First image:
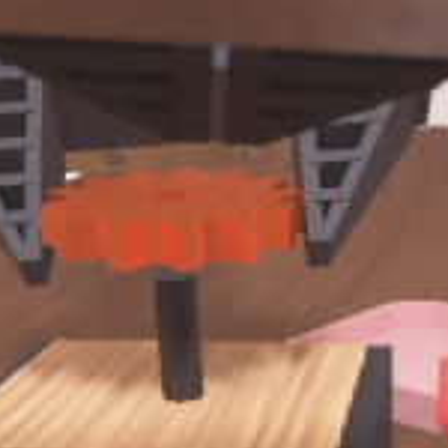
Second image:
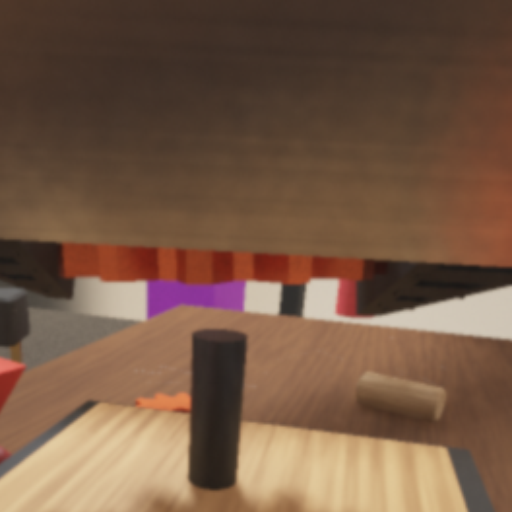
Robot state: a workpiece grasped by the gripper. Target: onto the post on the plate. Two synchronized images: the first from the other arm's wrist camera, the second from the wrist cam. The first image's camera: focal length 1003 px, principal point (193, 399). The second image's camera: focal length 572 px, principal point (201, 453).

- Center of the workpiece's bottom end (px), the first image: (172, 233)
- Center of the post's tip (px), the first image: (174, 275)
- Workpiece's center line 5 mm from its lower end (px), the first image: (171, 211)
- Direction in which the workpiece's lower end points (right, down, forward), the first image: [0.02, 0.91, 0.41]
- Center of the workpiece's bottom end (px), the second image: (220, 271)
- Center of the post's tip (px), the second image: (220, 334)
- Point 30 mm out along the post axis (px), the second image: (230, 147)
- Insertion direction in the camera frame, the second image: [-0.04, 0.91, 0.41]
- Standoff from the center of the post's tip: 10.5 mm
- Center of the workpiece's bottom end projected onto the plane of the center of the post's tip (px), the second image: (217, 330)
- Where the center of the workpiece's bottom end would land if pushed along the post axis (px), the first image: (175, 279)

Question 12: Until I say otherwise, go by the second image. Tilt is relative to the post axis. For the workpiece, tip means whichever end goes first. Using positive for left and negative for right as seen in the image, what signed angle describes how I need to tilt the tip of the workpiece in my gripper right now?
2.5°

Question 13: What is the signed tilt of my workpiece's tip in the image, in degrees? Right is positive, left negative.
2.5°

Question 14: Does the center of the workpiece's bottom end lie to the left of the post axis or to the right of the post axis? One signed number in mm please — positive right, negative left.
-0.5

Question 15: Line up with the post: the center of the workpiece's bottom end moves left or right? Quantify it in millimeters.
Right, 0.5 mm

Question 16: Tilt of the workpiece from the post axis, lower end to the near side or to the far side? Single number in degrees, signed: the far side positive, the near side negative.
-3.4

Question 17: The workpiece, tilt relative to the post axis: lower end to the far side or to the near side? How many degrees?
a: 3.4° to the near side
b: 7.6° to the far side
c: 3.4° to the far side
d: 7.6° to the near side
a

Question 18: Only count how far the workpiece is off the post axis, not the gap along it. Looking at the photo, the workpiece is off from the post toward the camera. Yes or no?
No

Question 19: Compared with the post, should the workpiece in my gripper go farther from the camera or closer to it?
It should go closer to the camera.
